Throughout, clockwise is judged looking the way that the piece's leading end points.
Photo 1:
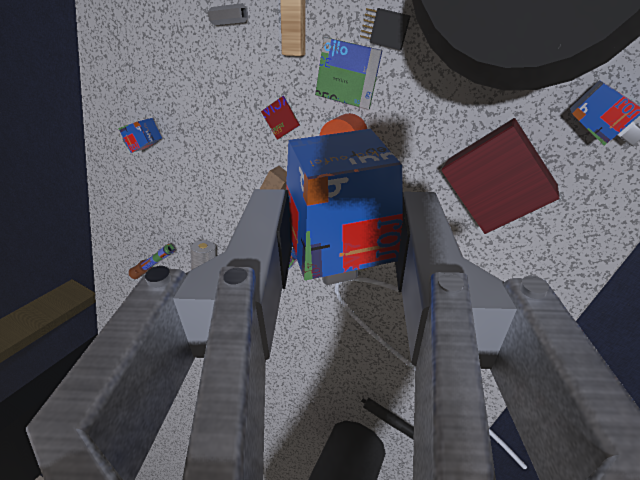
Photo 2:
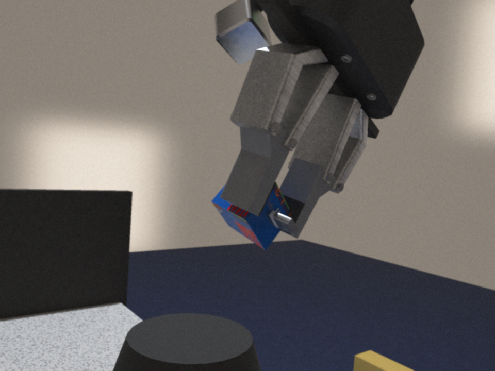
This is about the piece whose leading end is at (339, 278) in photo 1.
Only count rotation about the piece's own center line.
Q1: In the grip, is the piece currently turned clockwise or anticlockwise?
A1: Anticlockwise
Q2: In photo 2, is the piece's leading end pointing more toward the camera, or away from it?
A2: Toward
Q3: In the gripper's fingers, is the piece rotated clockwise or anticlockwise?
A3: Anticlockwise
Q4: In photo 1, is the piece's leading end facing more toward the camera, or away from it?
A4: Away
